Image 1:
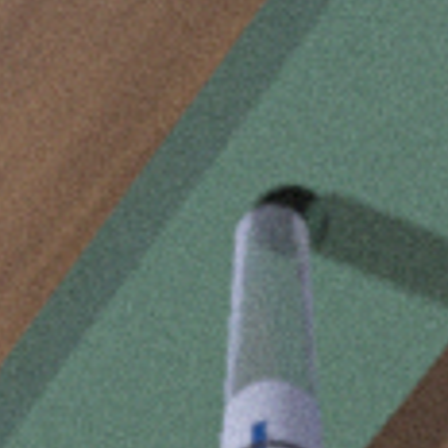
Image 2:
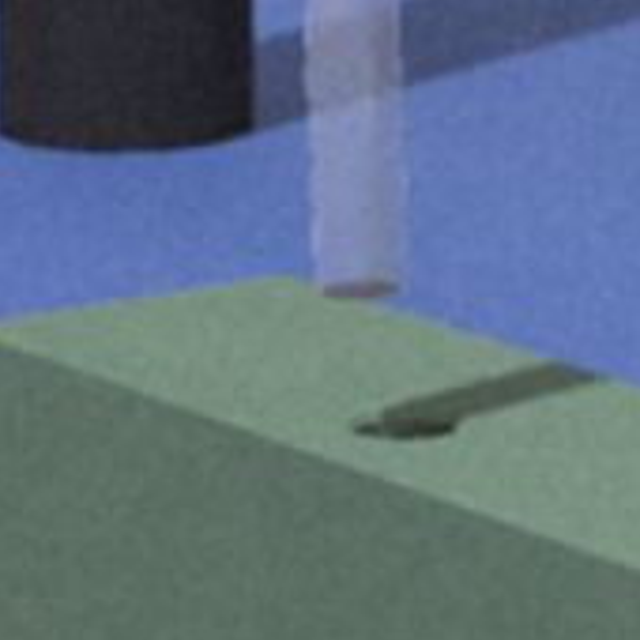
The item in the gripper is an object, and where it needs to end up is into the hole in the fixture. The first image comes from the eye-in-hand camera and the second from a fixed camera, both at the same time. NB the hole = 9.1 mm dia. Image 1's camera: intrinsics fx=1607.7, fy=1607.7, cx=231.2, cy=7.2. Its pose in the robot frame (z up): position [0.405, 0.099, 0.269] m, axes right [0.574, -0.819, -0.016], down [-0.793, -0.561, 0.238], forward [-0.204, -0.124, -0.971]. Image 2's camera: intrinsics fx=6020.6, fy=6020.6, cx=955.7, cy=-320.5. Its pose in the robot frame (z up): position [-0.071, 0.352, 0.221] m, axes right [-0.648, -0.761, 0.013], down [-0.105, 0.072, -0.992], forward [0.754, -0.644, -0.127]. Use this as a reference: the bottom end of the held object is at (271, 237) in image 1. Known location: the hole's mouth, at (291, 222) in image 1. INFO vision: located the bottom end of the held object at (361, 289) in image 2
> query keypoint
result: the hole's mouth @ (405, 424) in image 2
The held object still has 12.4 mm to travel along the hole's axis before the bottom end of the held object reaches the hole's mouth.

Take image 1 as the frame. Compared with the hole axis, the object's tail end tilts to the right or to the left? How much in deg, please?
0 deg
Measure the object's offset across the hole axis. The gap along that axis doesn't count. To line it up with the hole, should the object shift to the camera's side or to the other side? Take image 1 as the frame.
the other side
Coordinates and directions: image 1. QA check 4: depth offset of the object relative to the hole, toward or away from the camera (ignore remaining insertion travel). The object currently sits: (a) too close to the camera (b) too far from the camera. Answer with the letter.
a
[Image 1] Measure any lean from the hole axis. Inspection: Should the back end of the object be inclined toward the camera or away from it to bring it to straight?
The back end should be inclined 2° away from the camera.
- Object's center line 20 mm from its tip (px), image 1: (272, 306)
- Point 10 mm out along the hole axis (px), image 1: (293, 255)
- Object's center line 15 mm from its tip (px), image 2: (355, 119)
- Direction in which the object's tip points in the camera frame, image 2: [0.02, 0.99, 0.12]
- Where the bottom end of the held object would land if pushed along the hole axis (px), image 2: (361, 428)
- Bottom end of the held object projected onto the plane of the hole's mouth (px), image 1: (270, 197)
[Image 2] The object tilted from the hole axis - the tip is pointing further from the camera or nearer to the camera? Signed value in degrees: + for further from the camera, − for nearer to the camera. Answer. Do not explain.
0
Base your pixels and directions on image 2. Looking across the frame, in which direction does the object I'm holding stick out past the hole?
To the left.
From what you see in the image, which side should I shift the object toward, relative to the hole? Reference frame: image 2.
The right
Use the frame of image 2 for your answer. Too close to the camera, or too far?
Too close.
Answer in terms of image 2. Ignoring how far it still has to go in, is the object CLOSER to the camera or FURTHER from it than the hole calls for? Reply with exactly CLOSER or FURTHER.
CLOSER
